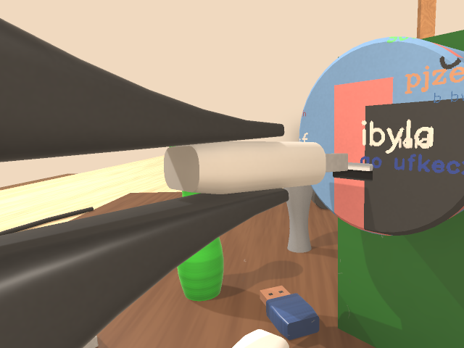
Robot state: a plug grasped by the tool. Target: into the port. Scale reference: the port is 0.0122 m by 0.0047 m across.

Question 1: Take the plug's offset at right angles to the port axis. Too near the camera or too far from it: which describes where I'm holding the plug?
Too far from it.
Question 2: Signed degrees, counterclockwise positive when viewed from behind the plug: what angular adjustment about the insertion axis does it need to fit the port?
-3
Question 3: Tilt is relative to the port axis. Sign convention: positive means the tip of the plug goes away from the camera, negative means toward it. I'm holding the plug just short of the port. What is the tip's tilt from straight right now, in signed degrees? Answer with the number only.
-2
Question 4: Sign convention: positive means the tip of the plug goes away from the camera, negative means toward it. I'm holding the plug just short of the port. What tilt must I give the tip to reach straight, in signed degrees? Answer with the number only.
2
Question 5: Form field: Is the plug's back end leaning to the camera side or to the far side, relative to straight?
The back end leans 2° to the far side.
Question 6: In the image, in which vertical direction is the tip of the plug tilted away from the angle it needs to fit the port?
Down
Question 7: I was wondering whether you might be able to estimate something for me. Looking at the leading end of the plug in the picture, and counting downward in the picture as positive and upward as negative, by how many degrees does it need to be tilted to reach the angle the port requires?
-5°
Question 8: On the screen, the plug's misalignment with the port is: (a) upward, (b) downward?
(a) upward
